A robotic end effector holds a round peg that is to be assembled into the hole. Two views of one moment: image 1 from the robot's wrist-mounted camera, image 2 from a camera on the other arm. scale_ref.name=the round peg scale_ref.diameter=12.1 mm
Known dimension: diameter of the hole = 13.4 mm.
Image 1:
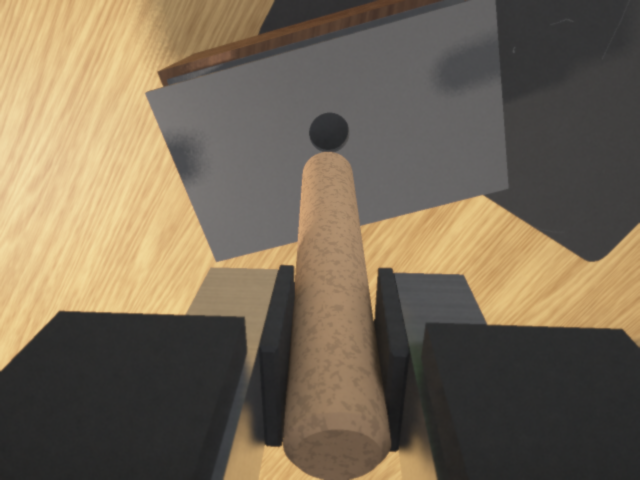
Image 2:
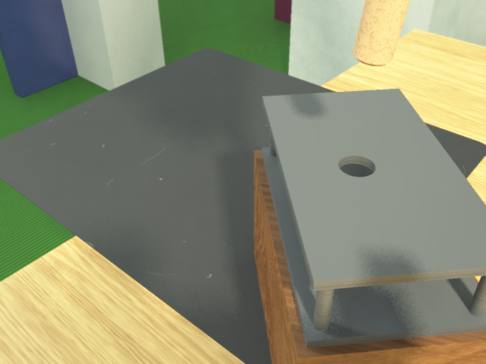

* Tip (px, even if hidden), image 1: (327, 173)
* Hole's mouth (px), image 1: (329, 133)
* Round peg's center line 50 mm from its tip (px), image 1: (332, 311)
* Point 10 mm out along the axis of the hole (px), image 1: (331, 141)
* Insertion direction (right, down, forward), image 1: [-0.05, -0.46, 0.89]
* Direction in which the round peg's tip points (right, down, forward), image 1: [0.00, -0.54, 0.84]
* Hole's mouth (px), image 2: (356, 165)
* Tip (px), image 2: (371, 58)
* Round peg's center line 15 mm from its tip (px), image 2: (384, 11)
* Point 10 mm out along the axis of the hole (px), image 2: (360, 143)
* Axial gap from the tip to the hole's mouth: 43.1 mm
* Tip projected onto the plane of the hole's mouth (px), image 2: (354, 171)
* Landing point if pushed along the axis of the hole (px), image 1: (319, 130)
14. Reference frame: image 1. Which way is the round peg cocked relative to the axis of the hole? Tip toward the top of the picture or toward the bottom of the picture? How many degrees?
Up, 5.8°
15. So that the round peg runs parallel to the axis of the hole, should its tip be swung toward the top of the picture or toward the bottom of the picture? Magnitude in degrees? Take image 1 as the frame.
Down, 5.8°
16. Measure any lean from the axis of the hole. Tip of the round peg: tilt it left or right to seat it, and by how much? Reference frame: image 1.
Left by 2.7°
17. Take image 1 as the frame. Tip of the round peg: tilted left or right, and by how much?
Right by 2.7°
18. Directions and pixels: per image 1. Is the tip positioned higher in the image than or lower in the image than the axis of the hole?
Higher
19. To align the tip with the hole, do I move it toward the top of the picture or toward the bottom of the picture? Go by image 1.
Down
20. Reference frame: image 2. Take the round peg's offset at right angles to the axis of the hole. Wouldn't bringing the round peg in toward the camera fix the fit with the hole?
No
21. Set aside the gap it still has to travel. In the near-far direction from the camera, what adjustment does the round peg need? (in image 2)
Move it farther from the camera.
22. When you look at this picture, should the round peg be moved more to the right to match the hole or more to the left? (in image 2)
right
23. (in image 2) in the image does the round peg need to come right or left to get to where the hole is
right
